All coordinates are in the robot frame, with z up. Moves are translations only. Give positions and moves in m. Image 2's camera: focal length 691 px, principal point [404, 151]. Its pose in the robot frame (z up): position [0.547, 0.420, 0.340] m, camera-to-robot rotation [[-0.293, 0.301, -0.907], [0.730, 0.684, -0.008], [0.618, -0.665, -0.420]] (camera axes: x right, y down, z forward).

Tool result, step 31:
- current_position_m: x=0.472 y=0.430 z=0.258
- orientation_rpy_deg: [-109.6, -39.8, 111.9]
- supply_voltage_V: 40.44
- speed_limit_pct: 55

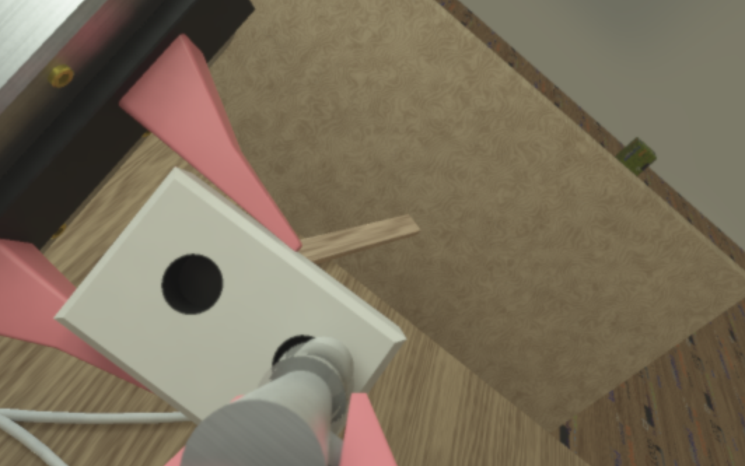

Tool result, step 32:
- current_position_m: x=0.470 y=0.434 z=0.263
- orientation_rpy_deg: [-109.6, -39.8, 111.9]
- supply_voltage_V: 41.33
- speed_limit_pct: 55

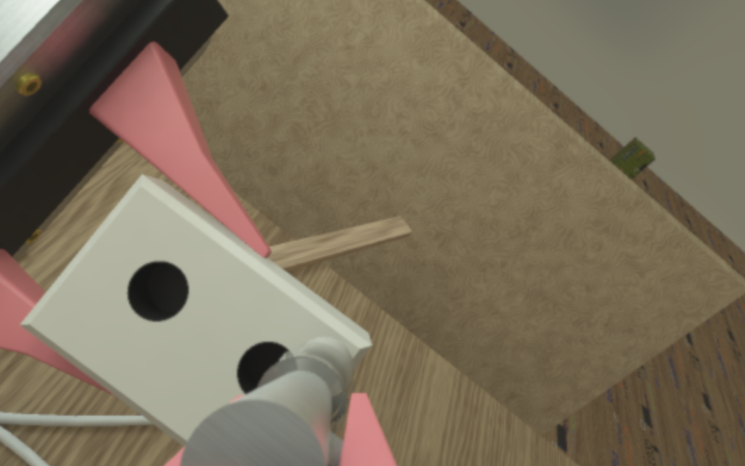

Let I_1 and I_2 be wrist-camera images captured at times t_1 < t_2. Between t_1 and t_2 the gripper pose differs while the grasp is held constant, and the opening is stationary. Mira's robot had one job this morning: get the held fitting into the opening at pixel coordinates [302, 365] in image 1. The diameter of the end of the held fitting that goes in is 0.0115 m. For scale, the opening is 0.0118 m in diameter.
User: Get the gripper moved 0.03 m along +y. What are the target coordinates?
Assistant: x=0.470 y=0.464 z=0.263

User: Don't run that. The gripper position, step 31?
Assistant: x=0.472 y=0.430 z=0.258
